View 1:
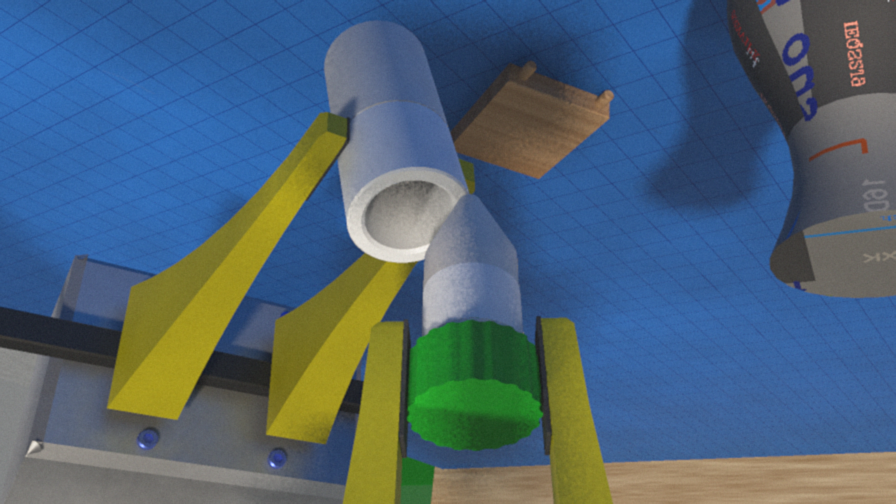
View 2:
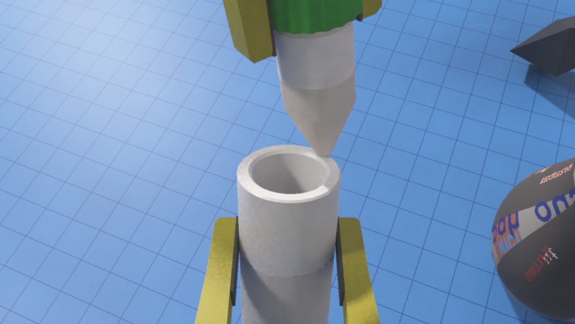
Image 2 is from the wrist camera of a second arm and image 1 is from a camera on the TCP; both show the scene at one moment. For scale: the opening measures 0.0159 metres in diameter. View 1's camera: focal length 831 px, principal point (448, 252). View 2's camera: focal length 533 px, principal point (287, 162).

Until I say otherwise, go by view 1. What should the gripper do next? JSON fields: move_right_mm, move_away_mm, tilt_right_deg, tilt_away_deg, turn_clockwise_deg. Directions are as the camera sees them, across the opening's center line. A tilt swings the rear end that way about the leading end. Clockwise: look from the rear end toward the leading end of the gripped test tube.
{"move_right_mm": -10.5, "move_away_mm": 0.6, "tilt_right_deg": 11, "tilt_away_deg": -1, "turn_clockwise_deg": 0}
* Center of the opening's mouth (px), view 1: (410, 218)
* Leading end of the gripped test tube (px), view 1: (469, 202)
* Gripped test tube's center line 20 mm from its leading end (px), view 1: (471, 291)
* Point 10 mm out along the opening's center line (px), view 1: (419, 258)
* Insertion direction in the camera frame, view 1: [-0.18, -0.69, 0.70]
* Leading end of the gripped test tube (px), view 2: (323, 150)
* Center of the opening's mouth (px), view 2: (289, 170)
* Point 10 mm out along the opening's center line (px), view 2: (290, 128)
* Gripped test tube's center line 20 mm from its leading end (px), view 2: (316, 72)
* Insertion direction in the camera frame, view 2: [-0.02, 0.85, 0.53]
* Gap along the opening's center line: 1 mm
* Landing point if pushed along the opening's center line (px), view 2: (323, 152)
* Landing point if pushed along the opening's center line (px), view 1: (468, 200)
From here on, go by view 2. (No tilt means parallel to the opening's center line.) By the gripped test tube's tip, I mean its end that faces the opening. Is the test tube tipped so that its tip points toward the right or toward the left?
Its tip points toward the right.
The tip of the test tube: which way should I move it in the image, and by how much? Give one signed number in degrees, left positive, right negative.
7.3°
